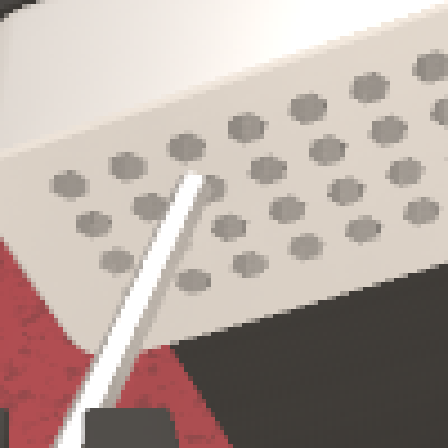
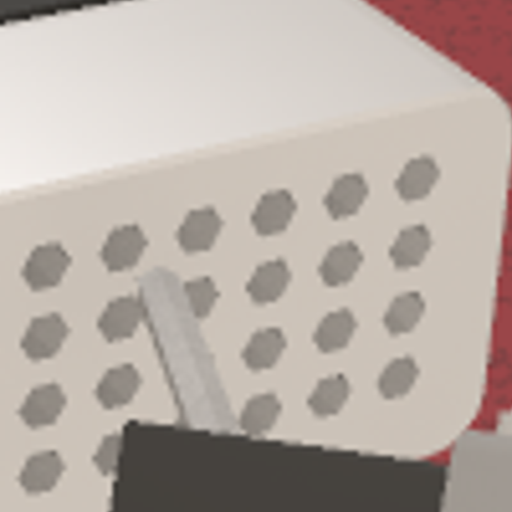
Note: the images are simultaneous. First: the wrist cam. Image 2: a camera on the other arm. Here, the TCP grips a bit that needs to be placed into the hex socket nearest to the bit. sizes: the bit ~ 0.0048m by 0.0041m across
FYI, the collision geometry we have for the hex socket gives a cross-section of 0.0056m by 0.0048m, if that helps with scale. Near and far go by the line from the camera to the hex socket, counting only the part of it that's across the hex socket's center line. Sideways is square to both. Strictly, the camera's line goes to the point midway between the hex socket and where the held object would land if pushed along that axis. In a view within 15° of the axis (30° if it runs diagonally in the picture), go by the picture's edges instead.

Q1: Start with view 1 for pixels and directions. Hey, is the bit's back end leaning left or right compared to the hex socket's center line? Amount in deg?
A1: 19° left

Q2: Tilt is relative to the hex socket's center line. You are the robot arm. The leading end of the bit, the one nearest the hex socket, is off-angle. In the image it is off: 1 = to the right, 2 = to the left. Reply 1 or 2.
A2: 1

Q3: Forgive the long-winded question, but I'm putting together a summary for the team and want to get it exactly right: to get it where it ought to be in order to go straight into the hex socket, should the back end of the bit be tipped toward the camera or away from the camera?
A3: Toward

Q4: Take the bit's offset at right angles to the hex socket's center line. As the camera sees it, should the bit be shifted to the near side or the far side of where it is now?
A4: the near side

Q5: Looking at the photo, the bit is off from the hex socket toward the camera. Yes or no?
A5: No

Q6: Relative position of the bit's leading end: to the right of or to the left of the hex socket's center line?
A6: right
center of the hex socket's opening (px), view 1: [186, 148]
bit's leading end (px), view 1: [195, 183]
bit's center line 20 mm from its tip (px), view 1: [143, 296]
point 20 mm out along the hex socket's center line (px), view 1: [187, 252]
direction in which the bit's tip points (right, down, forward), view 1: [0.37, -0.63, 0.68]
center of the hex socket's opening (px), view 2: [123, 248]
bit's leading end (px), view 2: [157, 286]
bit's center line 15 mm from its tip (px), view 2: [185, 359]
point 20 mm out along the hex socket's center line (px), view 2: [227, 340]
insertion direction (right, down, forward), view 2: [-0.47, -0.53, 0.71]
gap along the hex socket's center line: 5.8 mm
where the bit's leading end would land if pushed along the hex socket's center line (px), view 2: [129, 260]
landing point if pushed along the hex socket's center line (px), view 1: [195, 154]
